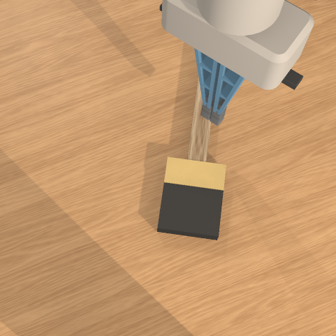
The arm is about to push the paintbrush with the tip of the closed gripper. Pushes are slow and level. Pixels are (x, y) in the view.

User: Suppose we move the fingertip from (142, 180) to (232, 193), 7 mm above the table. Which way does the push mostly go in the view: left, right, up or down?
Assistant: right

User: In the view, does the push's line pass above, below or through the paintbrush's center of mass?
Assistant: Below it

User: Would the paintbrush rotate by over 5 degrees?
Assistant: Yes
